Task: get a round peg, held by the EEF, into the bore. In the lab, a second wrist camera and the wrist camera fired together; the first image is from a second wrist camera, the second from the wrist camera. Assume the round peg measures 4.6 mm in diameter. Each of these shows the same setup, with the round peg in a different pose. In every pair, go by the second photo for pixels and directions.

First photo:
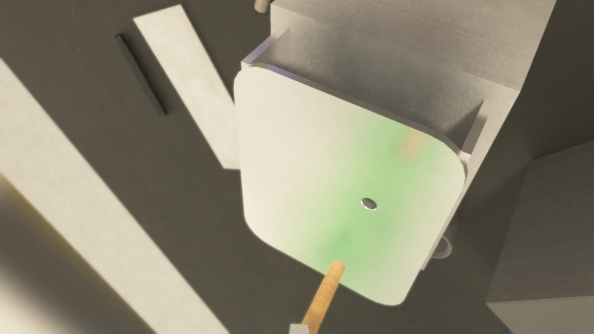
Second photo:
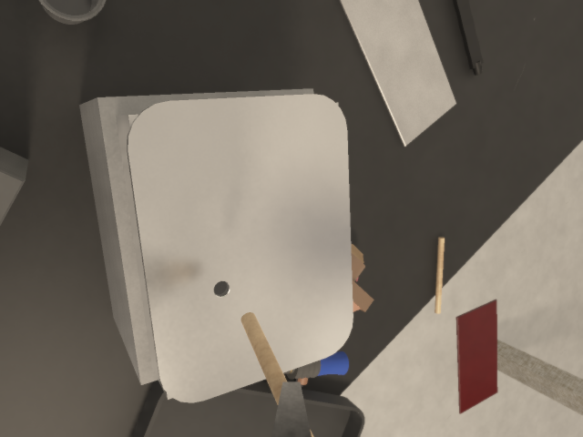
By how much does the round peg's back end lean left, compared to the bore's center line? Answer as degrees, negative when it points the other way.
5

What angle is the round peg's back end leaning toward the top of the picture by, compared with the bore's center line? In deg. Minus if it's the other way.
-18

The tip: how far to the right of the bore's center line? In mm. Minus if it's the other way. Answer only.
-1.7

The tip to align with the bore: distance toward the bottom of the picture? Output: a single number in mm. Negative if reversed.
-0.2

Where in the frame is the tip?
(248, 318)

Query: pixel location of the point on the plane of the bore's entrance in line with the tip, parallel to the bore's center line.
(217, 290)

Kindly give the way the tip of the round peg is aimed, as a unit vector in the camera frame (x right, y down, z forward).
[-0.37, -0.48, 0.79]

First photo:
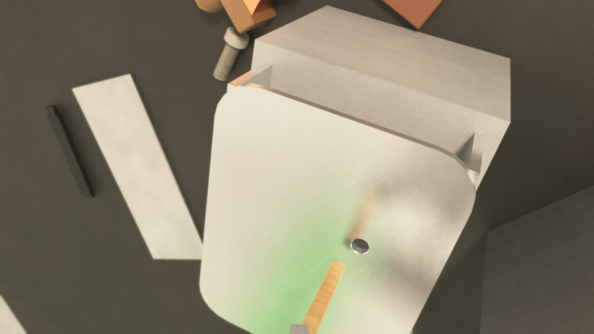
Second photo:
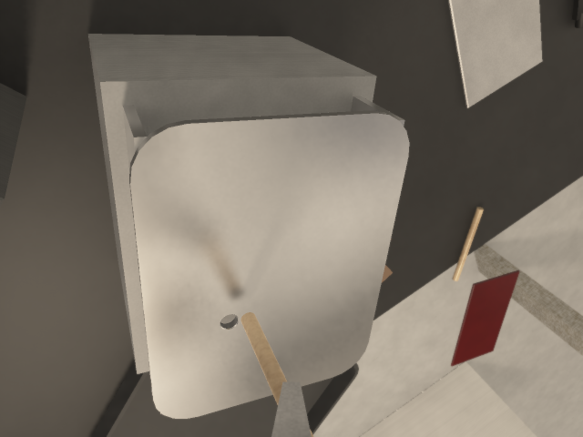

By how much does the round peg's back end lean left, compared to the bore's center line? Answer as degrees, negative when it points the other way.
1

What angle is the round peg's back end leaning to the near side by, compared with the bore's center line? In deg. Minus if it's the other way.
0

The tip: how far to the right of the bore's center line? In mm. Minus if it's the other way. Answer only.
5.6

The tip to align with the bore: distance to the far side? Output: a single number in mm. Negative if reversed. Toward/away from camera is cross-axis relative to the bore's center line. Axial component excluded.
4.1

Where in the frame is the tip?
(248, 318)

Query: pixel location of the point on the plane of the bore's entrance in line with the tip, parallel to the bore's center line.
(241, 305)

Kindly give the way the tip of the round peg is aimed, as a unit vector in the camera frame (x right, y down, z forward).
[-0.37, -0.48, 0.79]

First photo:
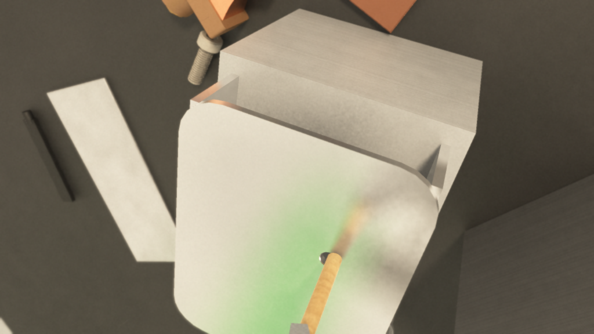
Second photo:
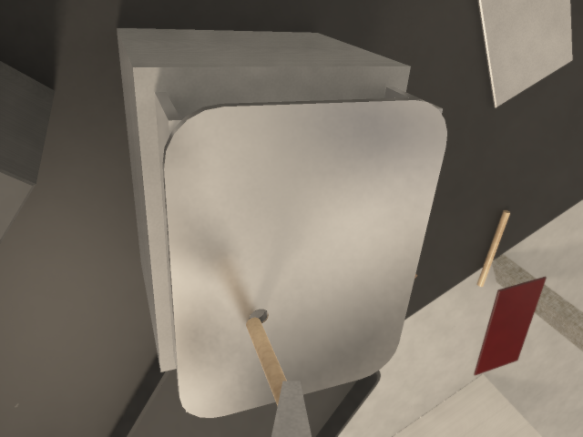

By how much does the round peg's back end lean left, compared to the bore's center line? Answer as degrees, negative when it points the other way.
1

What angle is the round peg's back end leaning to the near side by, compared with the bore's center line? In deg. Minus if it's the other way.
3

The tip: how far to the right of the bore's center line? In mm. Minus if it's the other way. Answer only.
-2.3

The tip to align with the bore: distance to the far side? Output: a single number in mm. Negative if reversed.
-1.1

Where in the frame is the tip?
(253, 323)

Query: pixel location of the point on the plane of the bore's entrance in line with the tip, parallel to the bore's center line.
(253, 323)

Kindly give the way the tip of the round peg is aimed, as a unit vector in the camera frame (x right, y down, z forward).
[-0.33, -0.43, 0.84]

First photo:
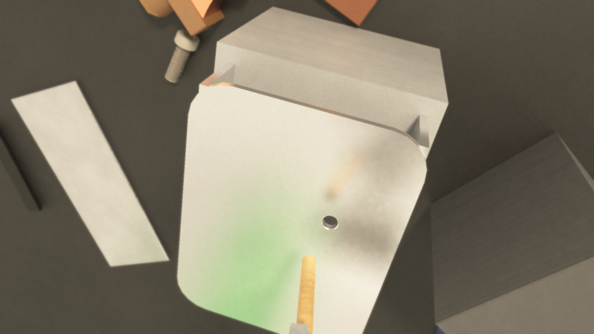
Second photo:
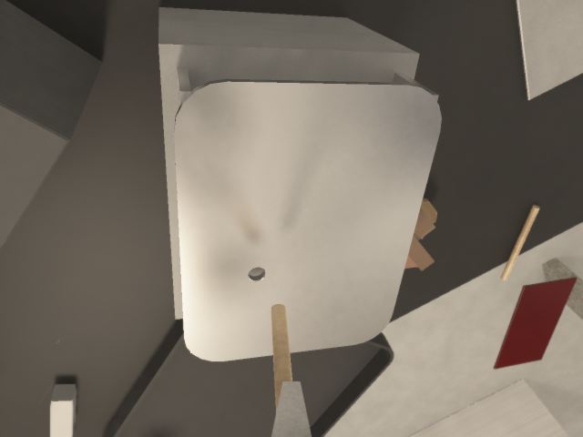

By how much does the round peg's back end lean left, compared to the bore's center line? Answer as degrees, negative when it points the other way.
9

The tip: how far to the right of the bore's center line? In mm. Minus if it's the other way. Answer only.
3.4

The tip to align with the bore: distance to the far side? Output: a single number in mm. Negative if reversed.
1.0

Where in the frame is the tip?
(278, 309)

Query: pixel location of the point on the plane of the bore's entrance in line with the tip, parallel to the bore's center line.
(266, 269)

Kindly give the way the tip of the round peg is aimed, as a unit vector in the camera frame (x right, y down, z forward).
[-0.07, -0.54, 0.84]

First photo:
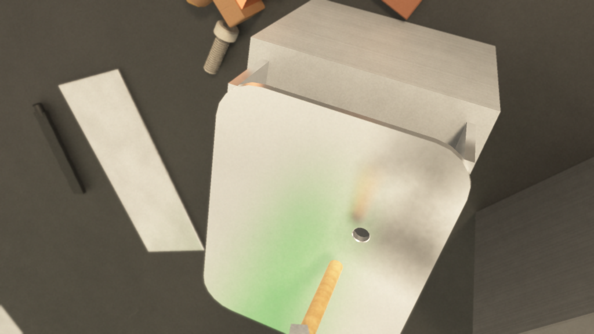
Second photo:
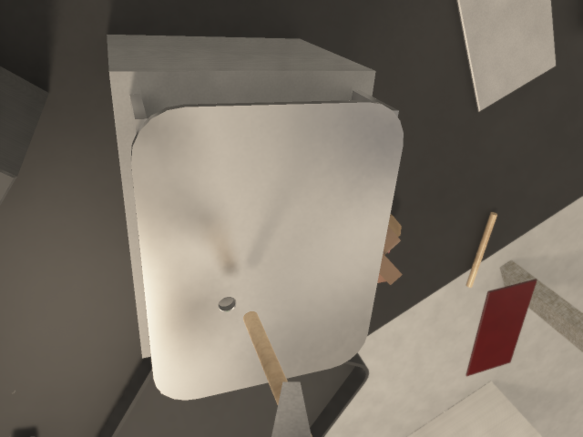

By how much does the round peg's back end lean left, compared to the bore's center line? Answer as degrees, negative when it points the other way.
-1

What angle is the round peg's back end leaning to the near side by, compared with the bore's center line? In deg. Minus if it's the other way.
-2

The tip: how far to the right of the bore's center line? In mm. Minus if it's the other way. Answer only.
5.2

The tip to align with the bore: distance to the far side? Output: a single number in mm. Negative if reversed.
3.1

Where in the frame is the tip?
(250, 317)

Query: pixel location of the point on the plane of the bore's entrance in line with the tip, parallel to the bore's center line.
(239, 291)

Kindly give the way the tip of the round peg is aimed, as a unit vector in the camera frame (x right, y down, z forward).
[-0.35, -0.49, 0.79]
